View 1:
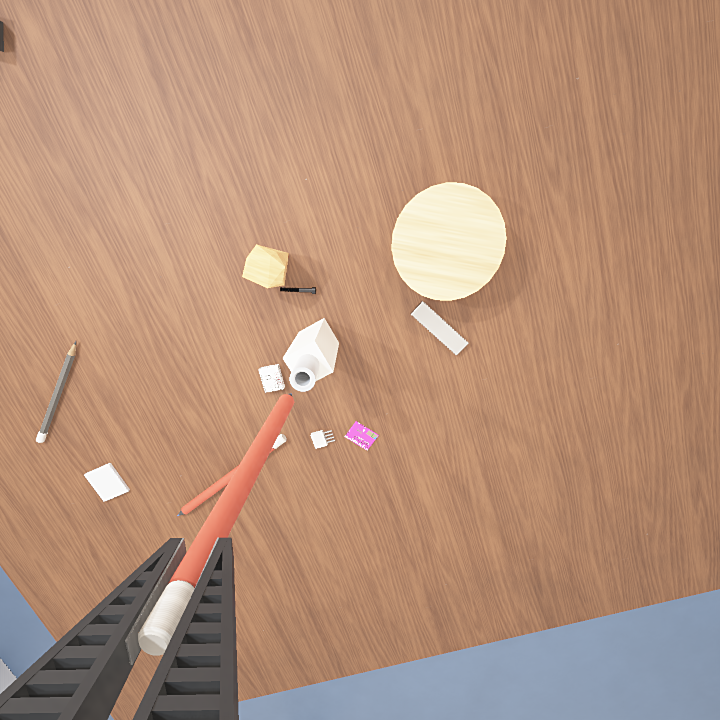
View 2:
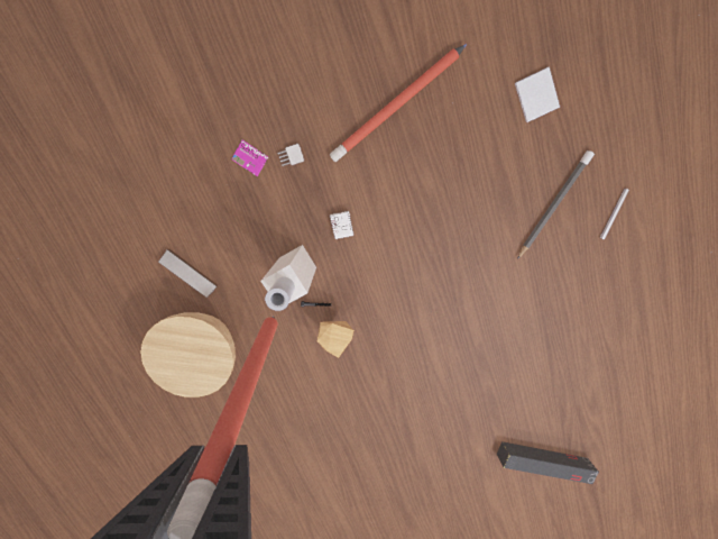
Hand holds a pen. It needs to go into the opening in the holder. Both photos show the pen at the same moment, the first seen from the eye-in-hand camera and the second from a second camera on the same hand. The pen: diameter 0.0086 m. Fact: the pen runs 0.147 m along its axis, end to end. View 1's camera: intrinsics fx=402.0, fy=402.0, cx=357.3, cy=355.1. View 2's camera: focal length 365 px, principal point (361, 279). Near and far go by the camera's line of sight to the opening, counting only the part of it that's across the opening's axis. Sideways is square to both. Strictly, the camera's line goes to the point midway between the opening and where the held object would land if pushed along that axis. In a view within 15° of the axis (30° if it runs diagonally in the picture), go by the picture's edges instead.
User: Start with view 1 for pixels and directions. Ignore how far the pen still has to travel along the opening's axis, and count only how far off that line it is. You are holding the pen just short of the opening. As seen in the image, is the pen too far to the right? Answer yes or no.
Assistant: No

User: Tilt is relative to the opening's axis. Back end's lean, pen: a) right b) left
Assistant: b

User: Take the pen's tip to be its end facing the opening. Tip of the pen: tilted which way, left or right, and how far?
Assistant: 2° to the right

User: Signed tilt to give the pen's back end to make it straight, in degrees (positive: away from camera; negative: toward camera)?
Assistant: -2°
